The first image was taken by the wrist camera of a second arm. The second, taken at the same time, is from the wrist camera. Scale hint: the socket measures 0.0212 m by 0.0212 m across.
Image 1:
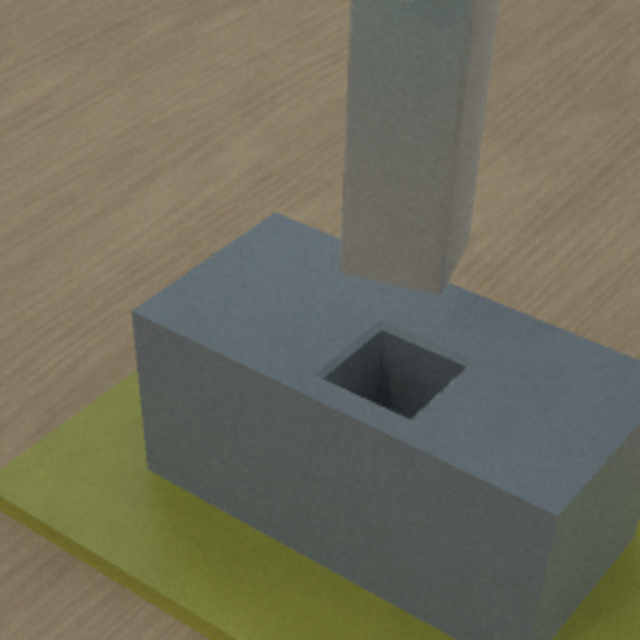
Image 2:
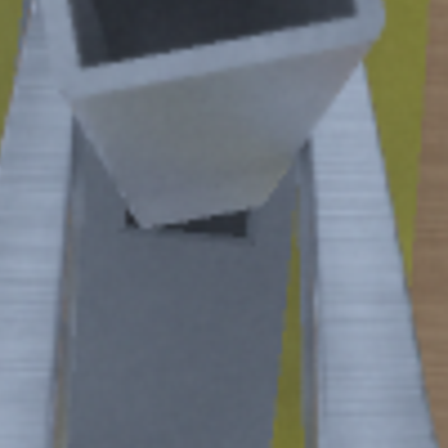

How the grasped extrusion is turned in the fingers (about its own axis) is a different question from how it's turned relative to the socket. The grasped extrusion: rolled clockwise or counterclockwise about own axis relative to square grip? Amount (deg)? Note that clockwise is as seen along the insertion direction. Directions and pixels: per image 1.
counterclockwise, 11.4°

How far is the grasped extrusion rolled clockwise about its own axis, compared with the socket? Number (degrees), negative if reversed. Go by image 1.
-16.2

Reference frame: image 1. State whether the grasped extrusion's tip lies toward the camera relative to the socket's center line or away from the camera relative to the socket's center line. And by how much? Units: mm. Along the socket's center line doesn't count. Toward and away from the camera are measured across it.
0 mm
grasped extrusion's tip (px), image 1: (405, 255)
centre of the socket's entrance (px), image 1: (395, 367)
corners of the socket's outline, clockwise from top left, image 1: (322, 373), (381, 324), (467, 361), (410, 414)
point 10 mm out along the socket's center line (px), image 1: (398, 327)
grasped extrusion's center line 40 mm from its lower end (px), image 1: (422, 46)
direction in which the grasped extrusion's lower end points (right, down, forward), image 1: [0.01, 0.70, 0.72]
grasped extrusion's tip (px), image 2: (191, 153)
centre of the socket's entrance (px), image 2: (192, 170)
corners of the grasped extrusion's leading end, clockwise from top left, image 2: (114, 101), (242, 77), (268, 205), (138, 229)
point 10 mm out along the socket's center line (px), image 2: (192, 163)
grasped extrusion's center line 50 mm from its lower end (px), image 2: (191, 103)
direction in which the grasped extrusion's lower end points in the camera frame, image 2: [0.09, 0.19, 0.98]
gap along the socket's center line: 26 mm
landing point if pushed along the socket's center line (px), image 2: (190, 170)
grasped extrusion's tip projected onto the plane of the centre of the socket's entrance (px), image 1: (395, 366)

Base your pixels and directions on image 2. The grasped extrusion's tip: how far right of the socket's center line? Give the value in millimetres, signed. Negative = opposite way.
0
